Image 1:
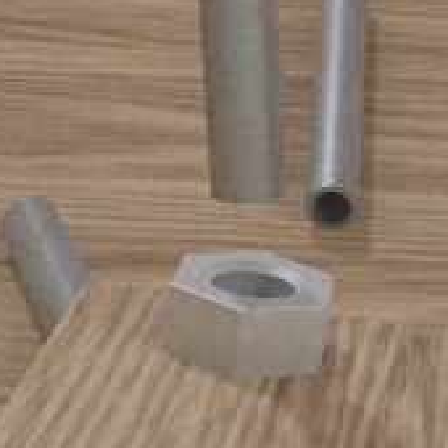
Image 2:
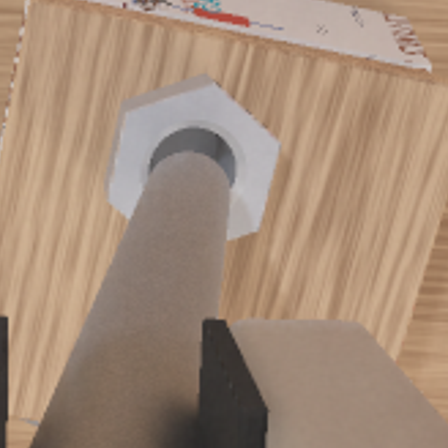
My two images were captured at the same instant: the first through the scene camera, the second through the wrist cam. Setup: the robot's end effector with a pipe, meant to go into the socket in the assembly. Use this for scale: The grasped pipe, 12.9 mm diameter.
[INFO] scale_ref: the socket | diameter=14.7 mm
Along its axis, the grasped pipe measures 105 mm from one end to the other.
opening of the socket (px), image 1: [254, 278]
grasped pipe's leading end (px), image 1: [249, 191]
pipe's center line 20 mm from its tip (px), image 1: [242, 77]
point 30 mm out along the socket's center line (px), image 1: [275, 111]
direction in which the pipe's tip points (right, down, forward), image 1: [0.01, 0.96, 0.29]
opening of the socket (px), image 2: [193, 172]
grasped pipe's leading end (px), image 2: [188, 193]
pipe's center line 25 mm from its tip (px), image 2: [176, 238]
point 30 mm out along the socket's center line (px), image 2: [218, 217]
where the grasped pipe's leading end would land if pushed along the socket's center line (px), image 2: [177, 172]
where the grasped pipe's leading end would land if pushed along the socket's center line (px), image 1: [238, 277]

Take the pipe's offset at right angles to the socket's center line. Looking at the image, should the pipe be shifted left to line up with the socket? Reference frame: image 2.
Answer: No

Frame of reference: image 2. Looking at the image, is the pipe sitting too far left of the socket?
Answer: Yes

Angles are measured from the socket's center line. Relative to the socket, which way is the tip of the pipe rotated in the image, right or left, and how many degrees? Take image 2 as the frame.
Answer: Right, 10 degrees

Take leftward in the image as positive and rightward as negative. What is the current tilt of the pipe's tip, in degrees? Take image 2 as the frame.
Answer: -10°

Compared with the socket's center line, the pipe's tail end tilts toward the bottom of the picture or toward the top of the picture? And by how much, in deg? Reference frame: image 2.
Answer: 0 degrees
